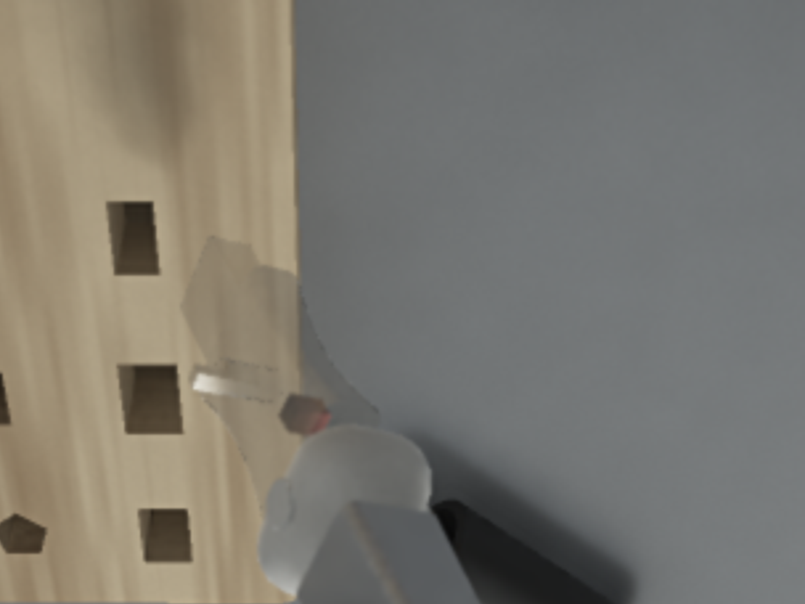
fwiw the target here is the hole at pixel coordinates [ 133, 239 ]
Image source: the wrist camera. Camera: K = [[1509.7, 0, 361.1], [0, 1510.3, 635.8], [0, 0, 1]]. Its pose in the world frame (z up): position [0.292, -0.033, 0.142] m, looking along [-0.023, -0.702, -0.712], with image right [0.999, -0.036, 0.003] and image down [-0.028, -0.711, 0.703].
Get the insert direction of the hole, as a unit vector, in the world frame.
[0.00, 0.00, -1.00]
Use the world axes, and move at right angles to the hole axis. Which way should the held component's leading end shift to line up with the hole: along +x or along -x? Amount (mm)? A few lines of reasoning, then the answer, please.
Move right ≈ -8.7 mm, along [0.96, -0.26, 0.00]
Move to the far side ≈ 5.2 mm, along [-0.26, -0.96, 0.00]
x: -8.7 × 0.96 + 5.2 × -0.26 = -9.7 mm
Answer: 9.7 mm -x
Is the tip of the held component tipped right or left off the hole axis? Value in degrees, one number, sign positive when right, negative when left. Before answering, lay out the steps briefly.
Tip at [213, 275]
30 mm back along its center line: [309, 451]
If it were straight, that would be at [190, 460]
The difference has a component of 115.3 px right
At about 11.56 px/mm, that's 115.3 / 11.56 = 10.0 mm
Its tail end leans asin(10.0 / 30) = 19° that way, so its tip points left
Answer: -19
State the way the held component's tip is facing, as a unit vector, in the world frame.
[-0.34, 0.03, -0.94]
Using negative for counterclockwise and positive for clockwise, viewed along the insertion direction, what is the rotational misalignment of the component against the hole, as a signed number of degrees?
+26°
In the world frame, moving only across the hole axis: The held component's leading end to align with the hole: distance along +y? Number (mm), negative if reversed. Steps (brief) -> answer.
Move right ≈ -8.7 mm, along [0.96, -0.26, 0.00]
Move to the far side ≈ 5.2 mm, along [-0.26, -0.96, 0.00]
y: -8.7 × -0.26 + 5.2 × -0.96 = -2.7 mm
Answer: -2.7
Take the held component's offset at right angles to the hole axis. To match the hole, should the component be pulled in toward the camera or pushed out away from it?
Pushed out
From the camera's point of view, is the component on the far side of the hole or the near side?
The near side
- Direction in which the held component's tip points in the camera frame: [-0.34, -0.67, 0.66]
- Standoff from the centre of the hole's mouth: 12.4 mm
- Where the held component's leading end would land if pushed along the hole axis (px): [221, 212]
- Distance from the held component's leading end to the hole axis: 10.2 mm
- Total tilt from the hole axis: 20°
